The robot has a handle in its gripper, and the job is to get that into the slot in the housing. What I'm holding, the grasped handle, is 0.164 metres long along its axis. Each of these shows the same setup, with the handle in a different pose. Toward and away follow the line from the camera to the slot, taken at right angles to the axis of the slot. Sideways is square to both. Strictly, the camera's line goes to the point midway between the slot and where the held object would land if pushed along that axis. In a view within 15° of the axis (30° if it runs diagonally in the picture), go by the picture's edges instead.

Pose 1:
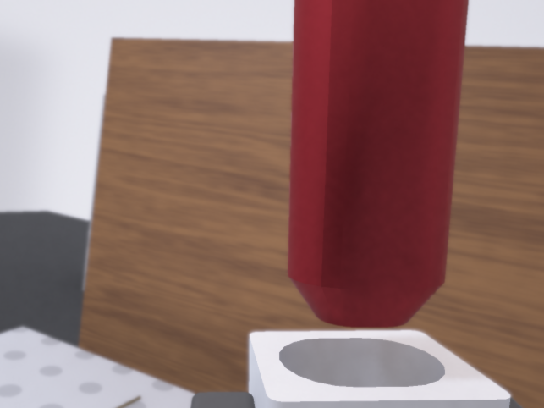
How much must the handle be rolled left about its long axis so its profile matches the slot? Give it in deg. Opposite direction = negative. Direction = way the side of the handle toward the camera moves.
0
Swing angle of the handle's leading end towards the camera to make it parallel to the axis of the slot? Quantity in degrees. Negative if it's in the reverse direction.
0
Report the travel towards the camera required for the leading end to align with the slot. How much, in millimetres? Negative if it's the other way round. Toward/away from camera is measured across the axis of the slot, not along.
0

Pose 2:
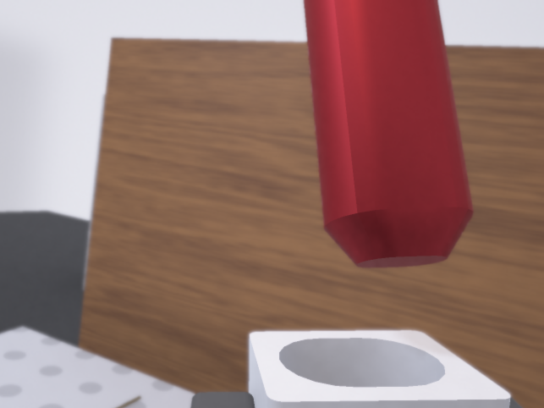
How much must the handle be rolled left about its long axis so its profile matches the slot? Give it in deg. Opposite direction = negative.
-2
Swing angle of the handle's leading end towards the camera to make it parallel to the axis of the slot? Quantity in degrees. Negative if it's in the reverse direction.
-20
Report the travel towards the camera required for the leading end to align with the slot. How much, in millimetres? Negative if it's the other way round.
4

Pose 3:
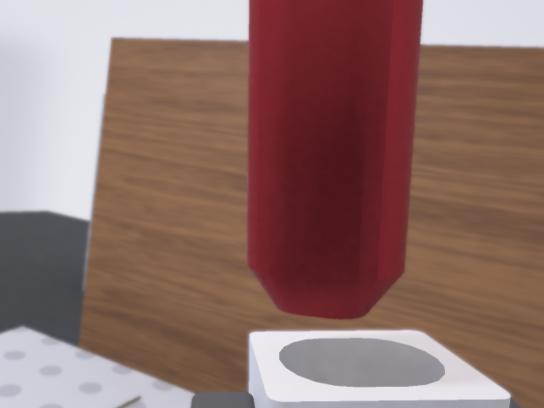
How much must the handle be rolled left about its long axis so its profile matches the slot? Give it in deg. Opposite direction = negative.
-25
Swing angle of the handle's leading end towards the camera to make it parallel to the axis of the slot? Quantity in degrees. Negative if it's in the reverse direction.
0
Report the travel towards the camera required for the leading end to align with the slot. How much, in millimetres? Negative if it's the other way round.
-1

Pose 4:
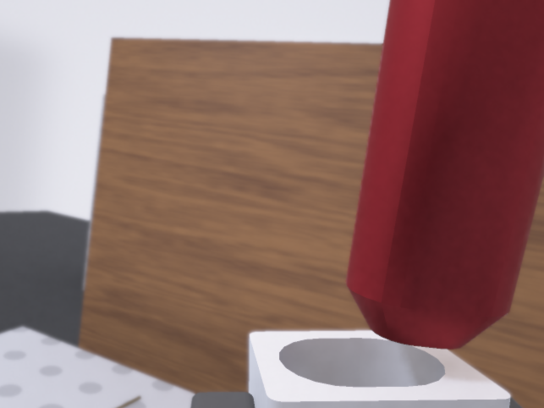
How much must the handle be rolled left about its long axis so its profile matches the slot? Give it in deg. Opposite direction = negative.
-6
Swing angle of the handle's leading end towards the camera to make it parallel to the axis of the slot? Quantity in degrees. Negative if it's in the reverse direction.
2

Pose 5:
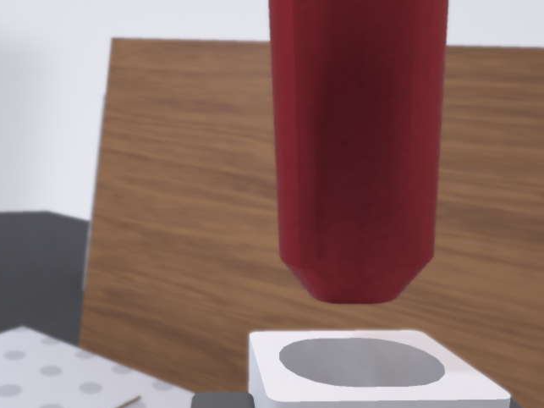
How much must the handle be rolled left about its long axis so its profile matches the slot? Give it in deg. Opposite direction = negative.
-12
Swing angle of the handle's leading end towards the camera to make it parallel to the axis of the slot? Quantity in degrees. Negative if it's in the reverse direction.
8
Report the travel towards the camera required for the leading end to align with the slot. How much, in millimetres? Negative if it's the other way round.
2
